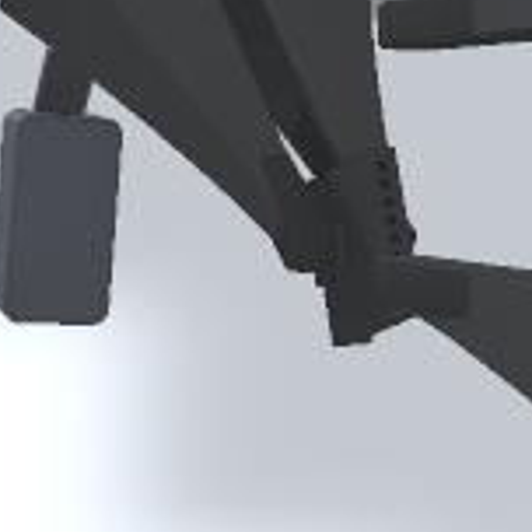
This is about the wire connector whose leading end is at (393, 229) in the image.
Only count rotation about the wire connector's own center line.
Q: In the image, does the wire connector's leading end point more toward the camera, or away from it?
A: Toward

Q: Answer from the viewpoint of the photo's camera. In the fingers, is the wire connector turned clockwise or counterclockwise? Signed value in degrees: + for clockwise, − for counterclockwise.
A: -5
